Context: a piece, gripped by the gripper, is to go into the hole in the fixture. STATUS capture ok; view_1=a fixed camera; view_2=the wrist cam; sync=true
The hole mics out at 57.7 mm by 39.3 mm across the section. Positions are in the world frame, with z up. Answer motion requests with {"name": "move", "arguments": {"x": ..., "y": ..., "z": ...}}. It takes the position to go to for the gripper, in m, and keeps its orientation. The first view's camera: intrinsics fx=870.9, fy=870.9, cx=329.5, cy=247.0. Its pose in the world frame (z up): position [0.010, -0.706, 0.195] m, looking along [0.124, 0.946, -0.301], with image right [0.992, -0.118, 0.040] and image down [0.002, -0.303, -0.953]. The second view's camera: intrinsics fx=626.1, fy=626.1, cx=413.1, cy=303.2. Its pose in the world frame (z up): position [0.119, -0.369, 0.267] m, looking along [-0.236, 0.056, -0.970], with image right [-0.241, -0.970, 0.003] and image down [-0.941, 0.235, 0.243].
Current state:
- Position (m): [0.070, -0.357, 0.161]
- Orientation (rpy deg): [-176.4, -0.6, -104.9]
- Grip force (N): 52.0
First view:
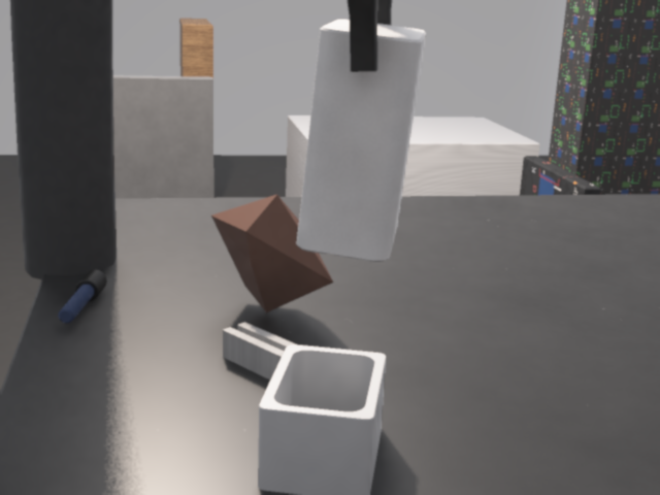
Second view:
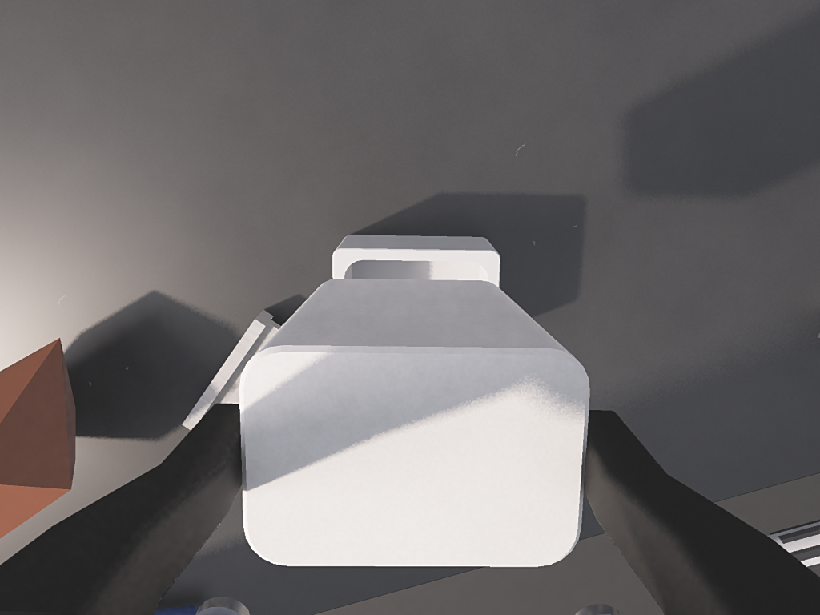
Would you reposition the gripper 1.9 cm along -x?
{"name": "move", "arguments": {"x": 0.051, "y": -0.357, "z": 0.161}}
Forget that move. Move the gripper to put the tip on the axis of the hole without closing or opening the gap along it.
{"name": "move", "arguments": {"x": 0.063, "y": -0.358, "z": 0.161}}
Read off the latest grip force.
52.0 N
